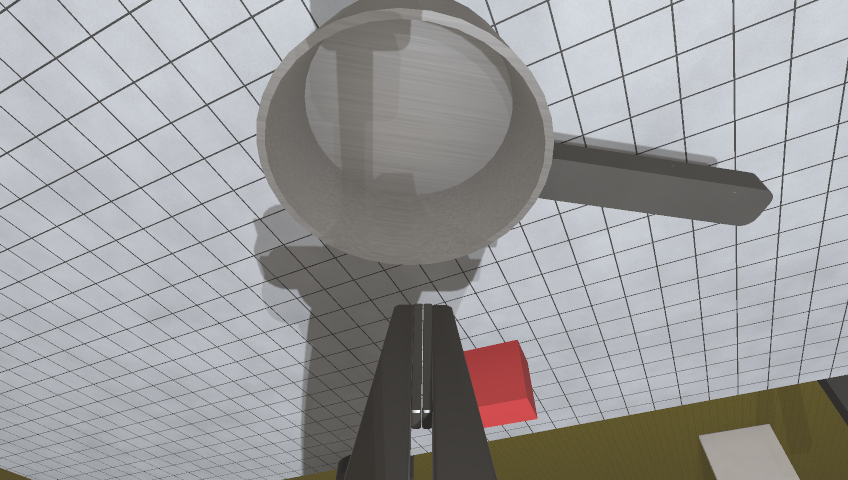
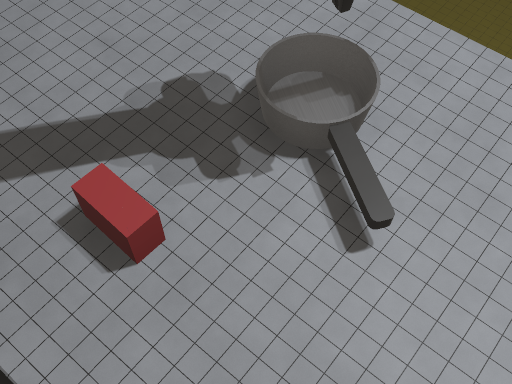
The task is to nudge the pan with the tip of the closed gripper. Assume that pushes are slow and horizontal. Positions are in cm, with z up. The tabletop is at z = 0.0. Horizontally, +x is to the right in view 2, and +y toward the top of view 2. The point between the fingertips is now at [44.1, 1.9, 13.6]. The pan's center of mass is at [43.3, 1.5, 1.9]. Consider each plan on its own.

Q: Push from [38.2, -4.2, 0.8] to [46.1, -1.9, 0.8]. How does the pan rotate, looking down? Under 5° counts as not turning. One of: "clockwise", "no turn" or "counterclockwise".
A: counterclockwise

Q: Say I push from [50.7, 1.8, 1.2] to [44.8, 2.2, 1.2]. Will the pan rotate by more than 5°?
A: Yes.

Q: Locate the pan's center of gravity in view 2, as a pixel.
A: [317, 102]

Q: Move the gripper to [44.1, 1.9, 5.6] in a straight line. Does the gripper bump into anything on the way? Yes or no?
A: No

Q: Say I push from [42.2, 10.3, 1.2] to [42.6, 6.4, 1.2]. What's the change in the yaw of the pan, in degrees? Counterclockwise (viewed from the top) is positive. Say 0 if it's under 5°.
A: 0

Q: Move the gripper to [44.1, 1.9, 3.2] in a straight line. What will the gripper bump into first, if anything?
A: Nothing

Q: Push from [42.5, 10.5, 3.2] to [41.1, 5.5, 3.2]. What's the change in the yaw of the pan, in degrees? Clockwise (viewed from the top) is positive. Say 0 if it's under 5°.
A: -16

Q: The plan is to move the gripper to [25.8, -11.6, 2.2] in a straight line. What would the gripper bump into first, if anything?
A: The box

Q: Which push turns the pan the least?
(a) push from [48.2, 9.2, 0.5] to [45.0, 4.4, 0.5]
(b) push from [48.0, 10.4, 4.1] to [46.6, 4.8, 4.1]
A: (a)

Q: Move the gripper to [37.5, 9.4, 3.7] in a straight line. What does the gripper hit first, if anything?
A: Nothing
